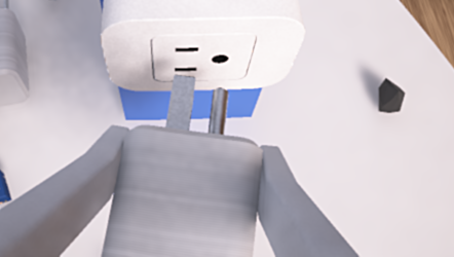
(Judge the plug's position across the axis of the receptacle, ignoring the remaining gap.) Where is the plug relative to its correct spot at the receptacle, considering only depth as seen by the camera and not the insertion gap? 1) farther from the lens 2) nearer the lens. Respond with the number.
2
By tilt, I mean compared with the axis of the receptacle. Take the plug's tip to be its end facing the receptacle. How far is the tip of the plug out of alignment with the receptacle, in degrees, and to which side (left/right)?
10 degrees, right
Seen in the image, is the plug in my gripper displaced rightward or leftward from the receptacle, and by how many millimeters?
Leftward, 0.7 mm
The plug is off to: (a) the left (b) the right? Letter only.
a
